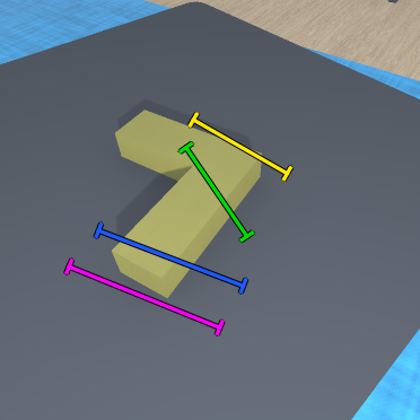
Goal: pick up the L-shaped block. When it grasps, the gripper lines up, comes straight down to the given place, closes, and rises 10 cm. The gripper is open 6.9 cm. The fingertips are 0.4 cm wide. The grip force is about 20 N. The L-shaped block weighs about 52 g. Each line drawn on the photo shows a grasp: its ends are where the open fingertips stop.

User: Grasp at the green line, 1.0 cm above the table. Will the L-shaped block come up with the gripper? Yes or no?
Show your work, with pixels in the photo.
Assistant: Open fingertips: (186, 147) and (246, 236)
Way in: a finger hits the L-shaped block at (186, 135).
Answer: No
